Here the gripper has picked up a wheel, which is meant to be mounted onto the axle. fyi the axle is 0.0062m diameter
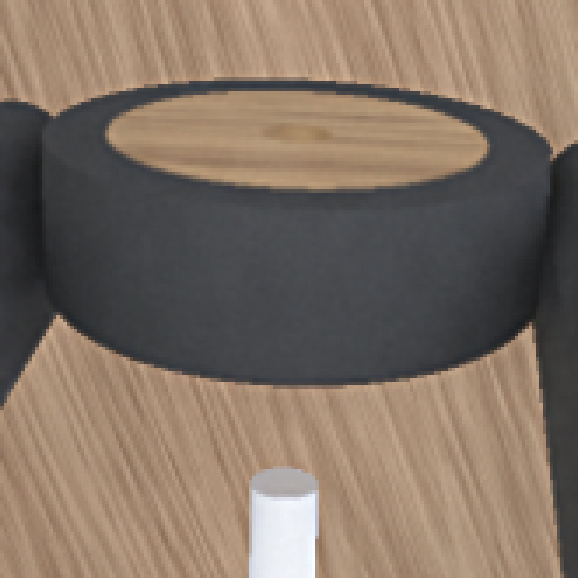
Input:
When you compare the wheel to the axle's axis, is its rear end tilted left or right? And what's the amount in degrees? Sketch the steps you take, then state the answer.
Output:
Leading end at (292, 288)
10 mm back along its center line: (295, 184)
If it were straight, that would be at (295, 184)
The difference has a component of 0.0 px right
At about 11.05 px/mm, that's 0.0 / 11.05 = 0.0 mm
Its rear end leans asin(0.0 / 10) = 0° that way
Answer: 0°
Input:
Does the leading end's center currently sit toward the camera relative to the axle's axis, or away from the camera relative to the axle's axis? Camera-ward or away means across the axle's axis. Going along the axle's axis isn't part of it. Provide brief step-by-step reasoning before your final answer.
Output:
Leading end at (292, 288), axle at (284, 483)
Gap along the axis ≈ 15.8 mm
Pushed straight on, it lands at (287, 440)
Its miss has a component of 43.3 px away from the camera
Scale that way ≈ 4.9 px/mm
Offset = 43.3 / 4.9 = 8.8 mm
Answer: Away
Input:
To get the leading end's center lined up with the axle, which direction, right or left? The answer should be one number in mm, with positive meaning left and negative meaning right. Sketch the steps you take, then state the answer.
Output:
Leading end at (292, 288), axle at (284, 483)
Gap along the axis ≈ 15.8 mm
Pushed straight on, it lands at (287, 440)
Its miss has a component of 2.4 px right
Scale that way ≈ 10.64 px/mm
Offset = 2.4 / 10.64 = 0.2 mm
Answer: 0.2
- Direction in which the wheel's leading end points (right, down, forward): [-0.07, 0.95, 0.30]
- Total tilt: 0°
